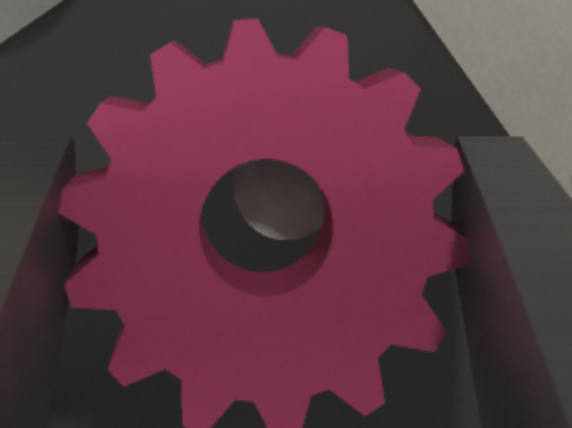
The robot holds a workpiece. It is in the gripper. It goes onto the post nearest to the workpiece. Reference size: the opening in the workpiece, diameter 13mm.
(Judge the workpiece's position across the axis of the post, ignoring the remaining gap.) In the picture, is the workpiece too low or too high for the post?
It's too low in the picture.
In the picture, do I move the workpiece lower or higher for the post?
Move it higher in the picture.
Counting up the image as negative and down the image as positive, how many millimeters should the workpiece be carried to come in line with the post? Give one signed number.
-2.3 mm
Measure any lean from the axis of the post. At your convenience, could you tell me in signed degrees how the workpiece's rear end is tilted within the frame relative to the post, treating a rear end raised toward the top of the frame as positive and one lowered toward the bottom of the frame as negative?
-3°
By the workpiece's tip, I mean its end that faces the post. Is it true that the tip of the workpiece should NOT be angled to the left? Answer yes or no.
yes
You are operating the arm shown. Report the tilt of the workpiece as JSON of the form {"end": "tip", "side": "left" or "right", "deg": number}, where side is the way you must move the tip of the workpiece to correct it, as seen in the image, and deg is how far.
{"end": "tip", "side": "right", "deg": 2}
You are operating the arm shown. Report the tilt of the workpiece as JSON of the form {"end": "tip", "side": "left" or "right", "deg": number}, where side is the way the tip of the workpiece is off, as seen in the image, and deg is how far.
{"end": "tip", "side": "left", "deg": 2}
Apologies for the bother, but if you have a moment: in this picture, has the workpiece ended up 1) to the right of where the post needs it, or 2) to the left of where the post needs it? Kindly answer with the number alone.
2
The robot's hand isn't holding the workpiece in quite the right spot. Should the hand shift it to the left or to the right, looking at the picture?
It should shift it to the right.
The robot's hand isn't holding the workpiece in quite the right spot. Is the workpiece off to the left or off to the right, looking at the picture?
It's off to the left.
